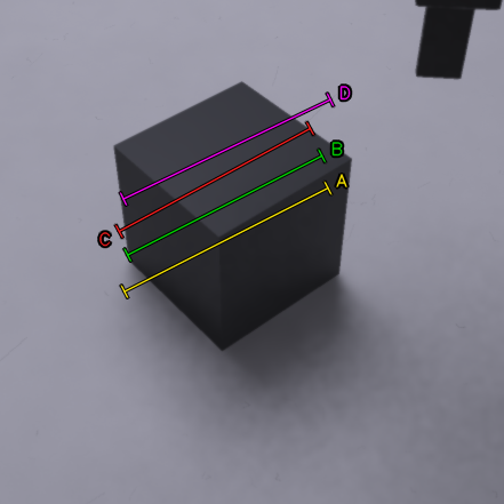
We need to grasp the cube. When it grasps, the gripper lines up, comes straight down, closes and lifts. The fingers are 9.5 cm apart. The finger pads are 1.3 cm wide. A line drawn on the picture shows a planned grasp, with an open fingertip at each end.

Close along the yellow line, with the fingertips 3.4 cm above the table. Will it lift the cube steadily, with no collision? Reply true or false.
true
